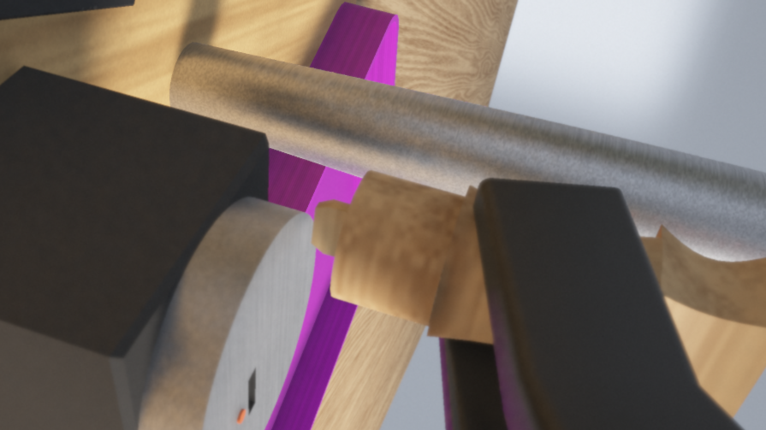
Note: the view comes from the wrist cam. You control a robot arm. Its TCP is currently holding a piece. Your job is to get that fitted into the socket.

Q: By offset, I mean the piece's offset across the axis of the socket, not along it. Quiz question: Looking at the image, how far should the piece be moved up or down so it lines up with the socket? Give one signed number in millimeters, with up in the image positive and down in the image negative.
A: -24.8 mm
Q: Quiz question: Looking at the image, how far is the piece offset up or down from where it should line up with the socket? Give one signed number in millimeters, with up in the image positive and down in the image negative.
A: +24.8 mm
